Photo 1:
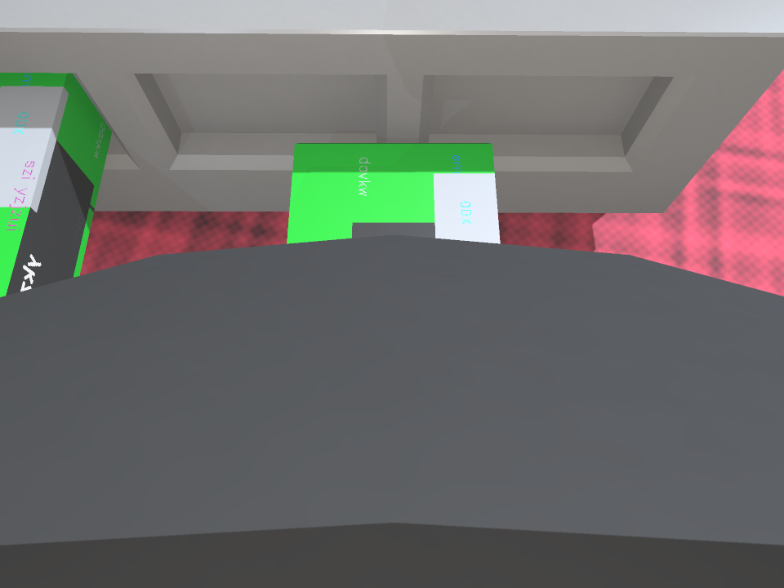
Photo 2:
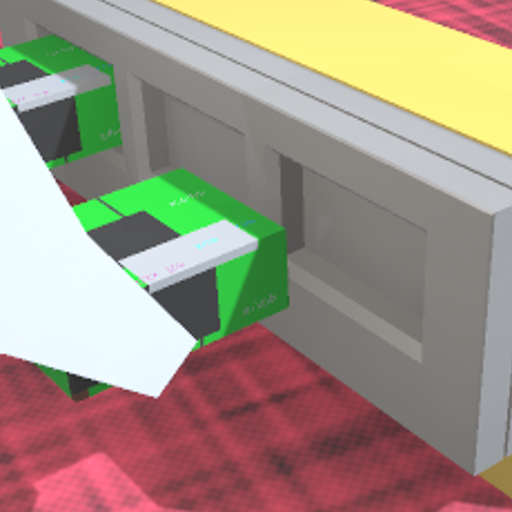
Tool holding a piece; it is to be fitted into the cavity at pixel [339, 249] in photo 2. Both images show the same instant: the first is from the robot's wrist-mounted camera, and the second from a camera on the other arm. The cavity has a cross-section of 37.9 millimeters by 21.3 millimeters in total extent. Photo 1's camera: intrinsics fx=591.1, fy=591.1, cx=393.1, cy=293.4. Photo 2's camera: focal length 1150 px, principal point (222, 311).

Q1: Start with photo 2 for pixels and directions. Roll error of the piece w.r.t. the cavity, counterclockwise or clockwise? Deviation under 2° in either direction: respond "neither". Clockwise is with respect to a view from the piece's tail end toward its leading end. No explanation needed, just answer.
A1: neither

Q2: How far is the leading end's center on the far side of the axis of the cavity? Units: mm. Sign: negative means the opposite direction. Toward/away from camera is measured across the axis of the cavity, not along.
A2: +24.3

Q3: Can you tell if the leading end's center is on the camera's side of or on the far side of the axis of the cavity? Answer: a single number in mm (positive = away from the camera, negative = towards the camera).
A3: +24.3

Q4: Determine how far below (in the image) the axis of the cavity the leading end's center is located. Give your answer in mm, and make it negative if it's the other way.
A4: -9.7
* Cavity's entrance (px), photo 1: (540, 129)
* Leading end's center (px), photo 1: (393, 169)
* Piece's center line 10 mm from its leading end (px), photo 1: (393, 217)
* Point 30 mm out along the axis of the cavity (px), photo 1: (559, 288)
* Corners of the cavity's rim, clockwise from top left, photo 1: (435, 84), (676, 85), (626, 165), (427, 164)
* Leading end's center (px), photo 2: (235, 234)
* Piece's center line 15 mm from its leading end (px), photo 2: (169, 261)
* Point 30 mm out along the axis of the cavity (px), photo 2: (195, 311)
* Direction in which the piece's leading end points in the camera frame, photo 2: [0.82, -0.36, 0.45]
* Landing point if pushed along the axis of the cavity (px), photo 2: (253, 227)
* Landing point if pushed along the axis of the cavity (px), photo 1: (393, 150)

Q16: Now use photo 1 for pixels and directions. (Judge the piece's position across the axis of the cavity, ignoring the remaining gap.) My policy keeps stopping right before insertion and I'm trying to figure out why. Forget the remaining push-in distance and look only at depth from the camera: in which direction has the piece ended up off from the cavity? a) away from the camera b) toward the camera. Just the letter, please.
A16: a

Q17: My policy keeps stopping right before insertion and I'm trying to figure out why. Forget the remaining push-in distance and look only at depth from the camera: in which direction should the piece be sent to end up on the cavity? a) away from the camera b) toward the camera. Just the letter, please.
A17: b

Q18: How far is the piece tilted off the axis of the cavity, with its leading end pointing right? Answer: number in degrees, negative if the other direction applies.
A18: 0
